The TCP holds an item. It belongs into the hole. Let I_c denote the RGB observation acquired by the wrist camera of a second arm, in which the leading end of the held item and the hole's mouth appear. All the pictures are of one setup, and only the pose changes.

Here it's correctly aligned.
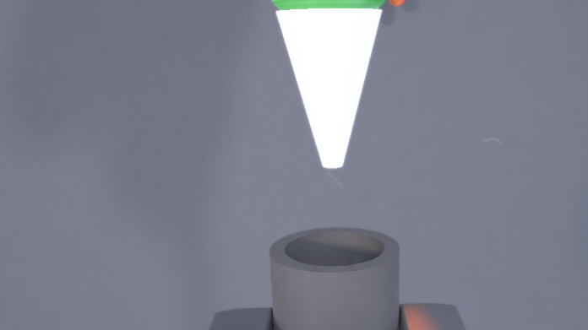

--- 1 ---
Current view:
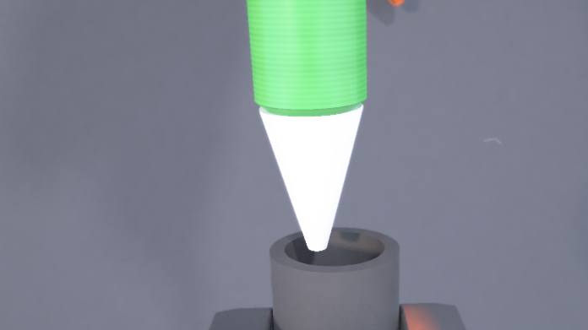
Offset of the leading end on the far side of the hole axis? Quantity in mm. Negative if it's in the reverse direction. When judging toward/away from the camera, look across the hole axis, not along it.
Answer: -0.3
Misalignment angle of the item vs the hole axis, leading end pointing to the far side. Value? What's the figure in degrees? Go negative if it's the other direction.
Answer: 5
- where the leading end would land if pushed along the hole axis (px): (317, 248)

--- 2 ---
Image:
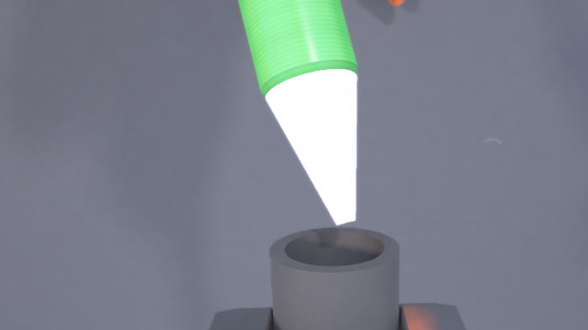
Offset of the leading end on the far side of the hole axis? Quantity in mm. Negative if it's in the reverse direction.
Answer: -0.2
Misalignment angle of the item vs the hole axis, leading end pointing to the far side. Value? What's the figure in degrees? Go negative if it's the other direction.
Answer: -22
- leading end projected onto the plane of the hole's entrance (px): (346, 247)

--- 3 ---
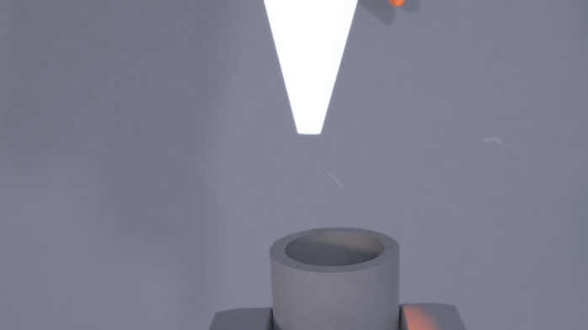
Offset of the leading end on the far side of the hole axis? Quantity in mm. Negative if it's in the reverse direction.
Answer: -5.7
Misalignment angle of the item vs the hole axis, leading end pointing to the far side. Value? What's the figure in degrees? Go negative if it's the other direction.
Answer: -14
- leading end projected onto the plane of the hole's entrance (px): (313, 265)

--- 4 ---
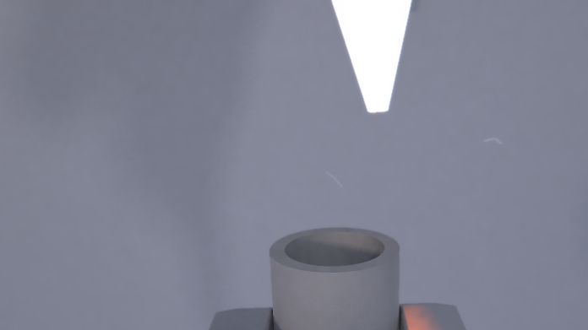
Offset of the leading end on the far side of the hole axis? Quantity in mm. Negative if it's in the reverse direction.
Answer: 1.7
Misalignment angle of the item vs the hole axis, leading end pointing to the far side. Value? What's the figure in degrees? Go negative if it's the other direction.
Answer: -2
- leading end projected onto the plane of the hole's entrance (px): (378, 242)

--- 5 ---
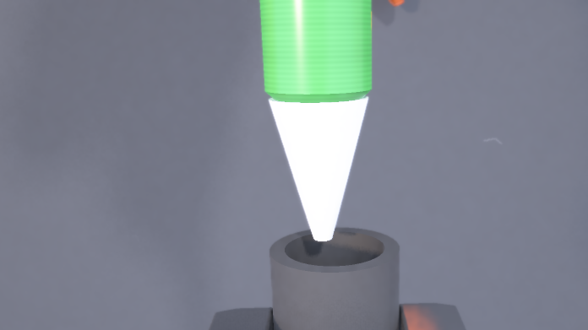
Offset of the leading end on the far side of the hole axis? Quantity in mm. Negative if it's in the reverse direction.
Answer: 1.3
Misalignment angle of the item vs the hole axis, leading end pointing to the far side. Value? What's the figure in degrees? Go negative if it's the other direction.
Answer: 0
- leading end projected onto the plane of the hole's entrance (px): (323, 244)

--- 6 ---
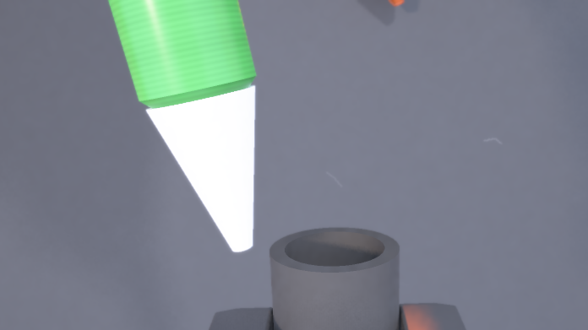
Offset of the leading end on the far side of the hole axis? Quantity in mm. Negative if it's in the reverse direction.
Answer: -3.7
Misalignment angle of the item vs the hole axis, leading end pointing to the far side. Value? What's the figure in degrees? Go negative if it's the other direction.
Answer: -1
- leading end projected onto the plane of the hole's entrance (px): (243, 263)

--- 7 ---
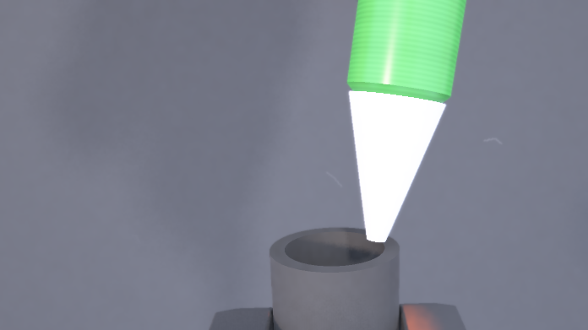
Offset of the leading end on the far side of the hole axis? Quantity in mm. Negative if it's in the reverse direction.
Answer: 0.1
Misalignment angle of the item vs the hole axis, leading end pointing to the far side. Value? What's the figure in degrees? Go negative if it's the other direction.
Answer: -9
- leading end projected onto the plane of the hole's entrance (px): (376, 246)
